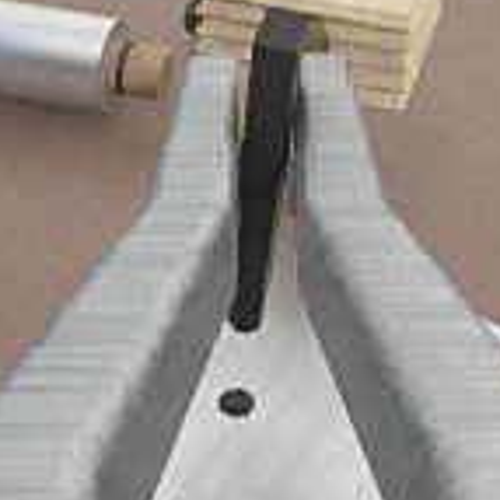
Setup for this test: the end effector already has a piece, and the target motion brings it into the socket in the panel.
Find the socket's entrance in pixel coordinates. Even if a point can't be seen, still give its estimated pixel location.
[236, 402]
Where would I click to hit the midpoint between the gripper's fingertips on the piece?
[267, 104]
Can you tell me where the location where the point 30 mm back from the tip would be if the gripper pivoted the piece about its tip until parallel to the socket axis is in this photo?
[253, 89]
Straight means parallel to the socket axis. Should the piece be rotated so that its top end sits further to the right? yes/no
no
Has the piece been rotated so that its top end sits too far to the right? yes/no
yes
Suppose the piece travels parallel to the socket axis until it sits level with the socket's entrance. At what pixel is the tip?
[242, 395]
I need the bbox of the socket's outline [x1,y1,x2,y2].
[217, 388, 255, 418]
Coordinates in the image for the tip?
[244, 321]
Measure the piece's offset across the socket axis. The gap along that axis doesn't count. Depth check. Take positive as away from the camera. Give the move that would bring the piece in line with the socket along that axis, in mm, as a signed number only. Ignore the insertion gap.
-1
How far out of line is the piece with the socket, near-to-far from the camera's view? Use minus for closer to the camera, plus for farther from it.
+1 mm
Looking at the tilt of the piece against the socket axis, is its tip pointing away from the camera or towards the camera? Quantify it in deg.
away, 3.0°
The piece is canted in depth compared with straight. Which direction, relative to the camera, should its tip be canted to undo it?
Toward the camera
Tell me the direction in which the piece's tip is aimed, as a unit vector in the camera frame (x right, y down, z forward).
[-0.10, 0.81, 0.58]
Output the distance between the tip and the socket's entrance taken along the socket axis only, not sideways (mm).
12 mm
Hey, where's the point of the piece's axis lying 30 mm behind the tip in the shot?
[272, 100]
